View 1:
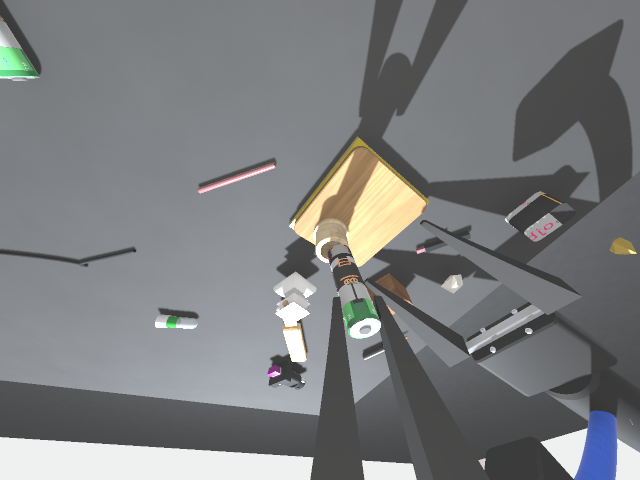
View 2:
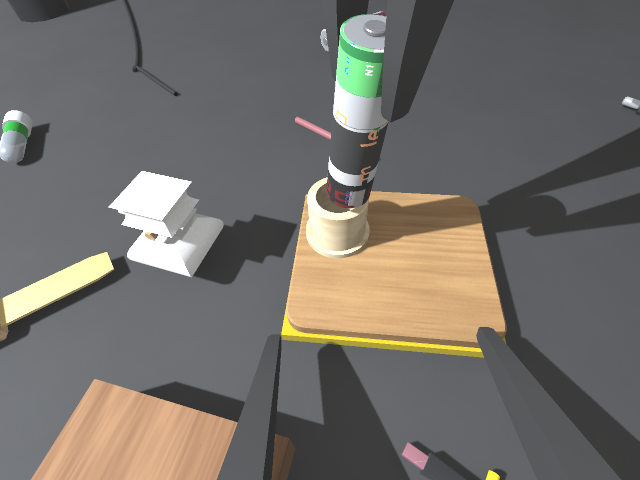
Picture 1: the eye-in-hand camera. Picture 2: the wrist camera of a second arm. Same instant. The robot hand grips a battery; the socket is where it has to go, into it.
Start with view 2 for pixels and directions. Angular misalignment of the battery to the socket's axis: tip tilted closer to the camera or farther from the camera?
farther
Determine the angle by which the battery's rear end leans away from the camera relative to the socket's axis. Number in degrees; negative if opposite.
-6
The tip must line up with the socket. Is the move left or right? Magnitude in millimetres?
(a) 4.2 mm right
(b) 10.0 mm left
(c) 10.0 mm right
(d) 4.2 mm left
d
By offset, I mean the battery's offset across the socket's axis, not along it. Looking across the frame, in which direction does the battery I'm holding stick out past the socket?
To the right.
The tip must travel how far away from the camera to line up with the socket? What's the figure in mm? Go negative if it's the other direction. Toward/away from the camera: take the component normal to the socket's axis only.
2.6
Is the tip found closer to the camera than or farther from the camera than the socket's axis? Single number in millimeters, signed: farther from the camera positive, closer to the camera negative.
-2.6
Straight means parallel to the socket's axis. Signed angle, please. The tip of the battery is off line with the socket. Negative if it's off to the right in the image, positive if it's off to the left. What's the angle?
4°
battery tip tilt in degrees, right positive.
-4
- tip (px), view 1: (338, 253)
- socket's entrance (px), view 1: (332, 251)
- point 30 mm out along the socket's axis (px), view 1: (335, 278)
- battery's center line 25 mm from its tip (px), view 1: (346, 276)
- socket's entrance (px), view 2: (338, 196)
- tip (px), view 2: (348, 191)
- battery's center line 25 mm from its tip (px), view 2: (355, 146)
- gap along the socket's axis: 5.7 mm
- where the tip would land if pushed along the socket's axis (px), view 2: (347, 200)
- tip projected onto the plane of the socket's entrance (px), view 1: (338, 249)
